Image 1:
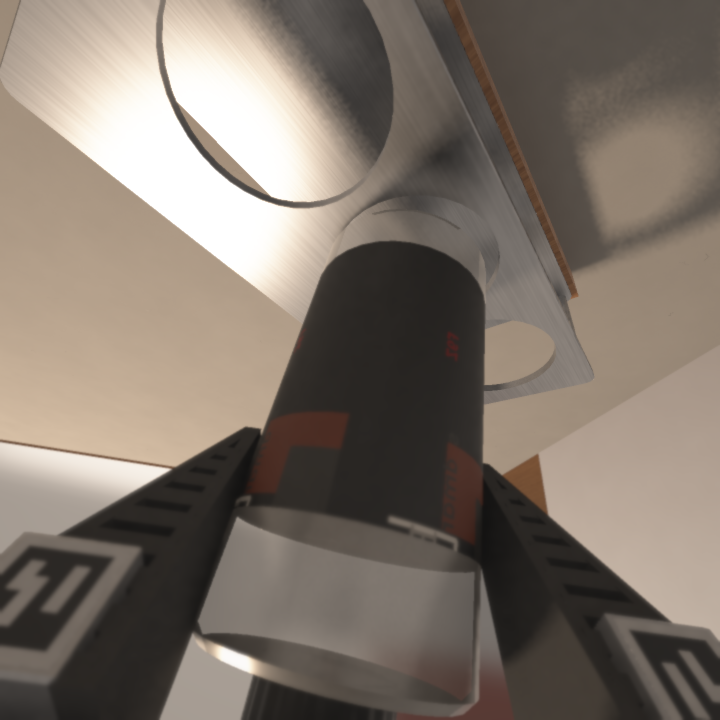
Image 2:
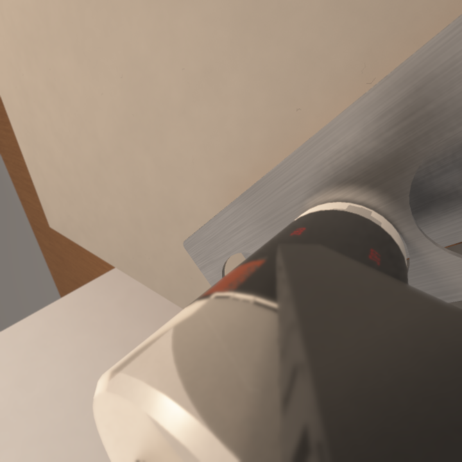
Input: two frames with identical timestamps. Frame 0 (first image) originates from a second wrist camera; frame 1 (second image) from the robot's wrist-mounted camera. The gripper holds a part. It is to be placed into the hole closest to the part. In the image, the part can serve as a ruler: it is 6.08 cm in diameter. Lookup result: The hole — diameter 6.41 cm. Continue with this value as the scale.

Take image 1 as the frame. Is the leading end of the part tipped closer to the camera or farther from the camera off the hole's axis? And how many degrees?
0°
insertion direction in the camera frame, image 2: [0.54, -0.39, 0.74]
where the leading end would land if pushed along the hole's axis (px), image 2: (339, 252)
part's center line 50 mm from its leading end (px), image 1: (383, 383)
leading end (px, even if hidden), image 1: (404, 275)
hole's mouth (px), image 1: (413, 270)
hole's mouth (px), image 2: (339, 257)
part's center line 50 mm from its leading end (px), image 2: (314, 303)
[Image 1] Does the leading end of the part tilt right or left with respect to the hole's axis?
right
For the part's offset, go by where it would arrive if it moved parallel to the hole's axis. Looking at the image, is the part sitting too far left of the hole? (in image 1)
Yes
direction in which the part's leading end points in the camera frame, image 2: [0.55, -0.31, 0.77]
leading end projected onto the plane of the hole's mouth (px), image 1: (404, 270)
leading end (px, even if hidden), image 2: (338, 254)
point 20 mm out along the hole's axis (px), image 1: (412, 308)
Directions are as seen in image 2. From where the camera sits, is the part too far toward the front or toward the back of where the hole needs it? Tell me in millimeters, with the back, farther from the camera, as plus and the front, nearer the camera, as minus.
-3.4 mm
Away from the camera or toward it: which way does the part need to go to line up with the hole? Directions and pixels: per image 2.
away
